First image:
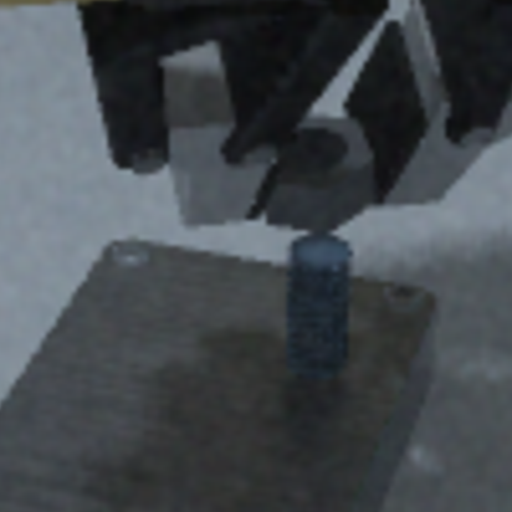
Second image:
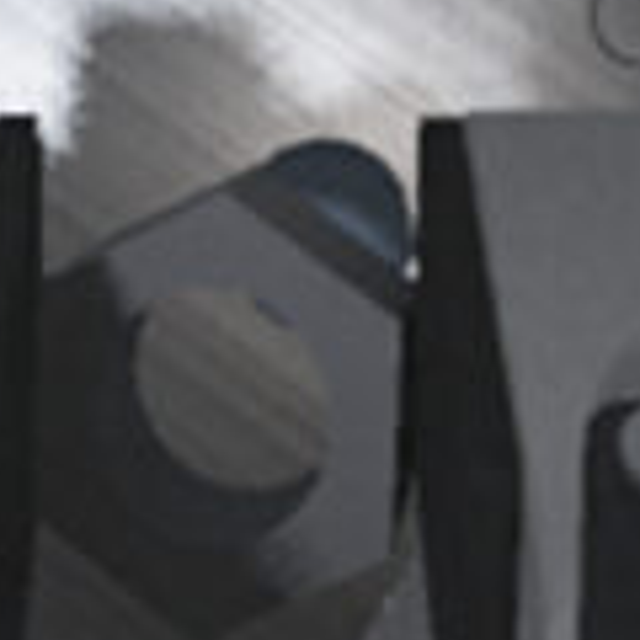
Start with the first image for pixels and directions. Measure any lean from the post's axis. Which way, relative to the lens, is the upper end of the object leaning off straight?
Toward the lens
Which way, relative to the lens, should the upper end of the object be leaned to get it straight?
Away from the lens
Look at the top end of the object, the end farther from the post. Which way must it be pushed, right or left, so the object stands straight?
Right
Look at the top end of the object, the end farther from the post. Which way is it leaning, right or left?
Left
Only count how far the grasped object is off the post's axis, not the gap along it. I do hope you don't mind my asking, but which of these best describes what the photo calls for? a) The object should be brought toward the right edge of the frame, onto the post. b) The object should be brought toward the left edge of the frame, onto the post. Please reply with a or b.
a
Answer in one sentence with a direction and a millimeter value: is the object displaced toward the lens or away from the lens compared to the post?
It is displaced 6 mm toward the lens.
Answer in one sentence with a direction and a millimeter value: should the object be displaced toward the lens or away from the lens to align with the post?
It should be displaced 6 mm away from the lens.
